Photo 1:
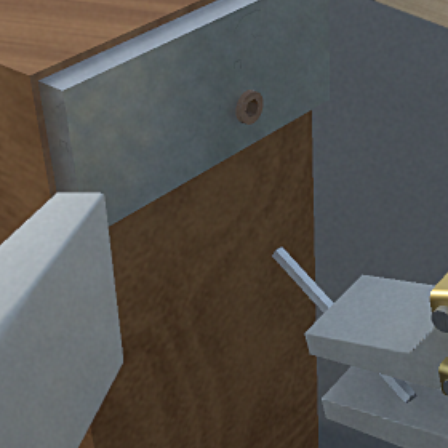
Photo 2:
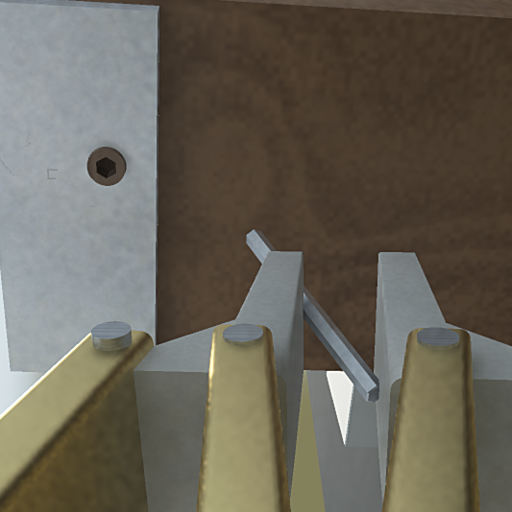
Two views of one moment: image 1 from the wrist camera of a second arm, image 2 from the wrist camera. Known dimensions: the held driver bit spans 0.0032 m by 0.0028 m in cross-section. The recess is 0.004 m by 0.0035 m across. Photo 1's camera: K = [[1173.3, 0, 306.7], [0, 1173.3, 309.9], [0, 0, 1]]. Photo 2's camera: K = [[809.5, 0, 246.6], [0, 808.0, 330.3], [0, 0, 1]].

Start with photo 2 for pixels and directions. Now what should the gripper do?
Tilt the held driver bit's rear end 22° to the left and 7° nearer to the camera, pivoting on its tip. Twist it 6° clockwise, as seen from its rear end. Move the held driver bit 27 mm to the left and 5 mm nearer to the camera. Then slide it straight in.
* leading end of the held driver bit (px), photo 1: (277, 252)
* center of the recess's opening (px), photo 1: (252, 108)
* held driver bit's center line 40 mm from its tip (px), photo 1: (404, 391)
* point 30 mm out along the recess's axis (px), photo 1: (371, 151)
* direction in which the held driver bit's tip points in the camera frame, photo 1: [-0.63, -0.70, 0.35]
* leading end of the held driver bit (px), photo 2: (253, 236)
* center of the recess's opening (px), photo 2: (106, 167)
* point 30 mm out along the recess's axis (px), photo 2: (83, 234)
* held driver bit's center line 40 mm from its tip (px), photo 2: (368, 384)
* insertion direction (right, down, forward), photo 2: [-0.04, -0.50, 0.86]
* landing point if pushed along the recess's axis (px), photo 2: (250, 211)
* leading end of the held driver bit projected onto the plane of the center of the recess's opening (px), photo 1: (235, 233)
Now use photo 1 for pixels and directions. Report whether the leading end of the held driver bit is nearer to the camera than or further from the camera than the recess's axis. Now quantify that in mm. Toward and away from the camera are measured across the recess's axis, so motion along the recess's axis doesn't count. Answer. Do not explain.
further, 11 mm
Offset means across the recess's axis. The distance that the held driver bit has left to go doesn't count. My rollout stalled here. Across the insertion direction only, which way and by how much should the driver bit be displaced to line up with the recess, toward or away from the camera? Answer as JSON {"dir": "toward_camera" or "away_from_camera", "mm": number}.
{"dir": "toward_camera", "mm": 11}
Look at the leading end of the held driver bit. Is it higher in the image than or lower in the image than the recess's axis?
lower
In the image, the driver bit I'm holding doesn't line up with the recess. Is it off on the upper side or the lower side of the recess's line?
lower
